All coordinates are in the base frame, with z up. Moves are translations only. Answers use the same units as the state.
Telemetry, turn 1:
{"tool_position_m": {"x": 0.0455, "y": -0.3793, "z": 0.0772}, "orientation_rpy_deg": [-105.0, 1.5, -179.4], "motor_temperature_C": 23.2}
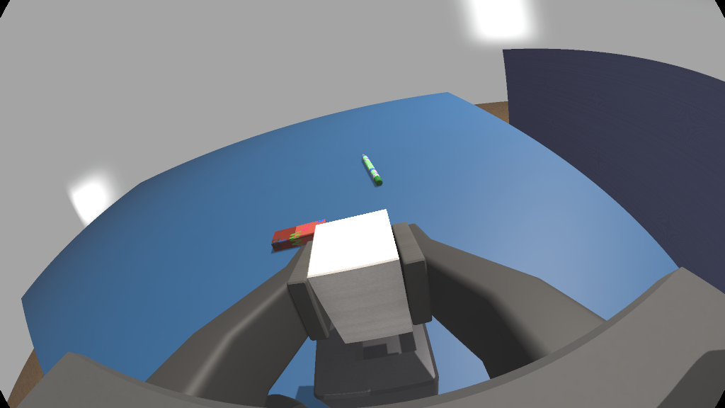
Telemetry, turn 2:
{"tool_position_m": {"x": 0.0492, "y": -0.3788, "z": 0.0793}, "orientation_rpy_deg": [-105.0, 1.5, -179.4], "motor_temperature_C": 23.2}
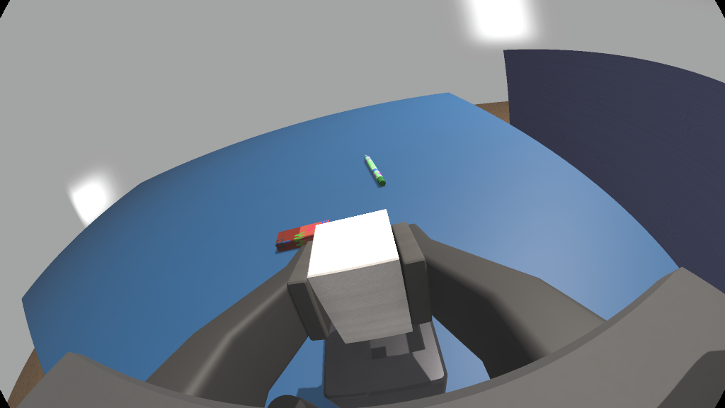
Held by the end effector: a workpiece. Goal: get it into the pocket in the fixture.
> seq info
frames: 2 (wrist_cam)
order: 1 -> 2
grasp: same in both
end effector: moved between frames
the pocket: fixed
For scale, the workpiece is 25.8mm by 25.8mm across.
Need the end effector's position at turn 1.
{"x": 0.0455, "y": -0.3793, "z": 0.0772}

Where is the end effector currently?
{"x": 0.0492, "y": -0.3788, "z": 0.0793}

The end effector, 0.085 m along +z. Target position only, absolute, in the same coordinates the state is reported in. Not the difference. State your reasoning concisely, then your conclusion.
Now at {"x": 0.0492, "y": -0.3788, "z": 0.0793}
Move by {"x": 0.0000, "y": 0.0000, "z": 0.0850}
x: 0.0492 + 0.0000 = 0.0492
y: -0.3788 + 0.0000 = -0.3788
z: 0.0793 + 0.0850 = 0.1643
So: {"x": 0.0492, "y": -0.3788, "z": 0.1643}
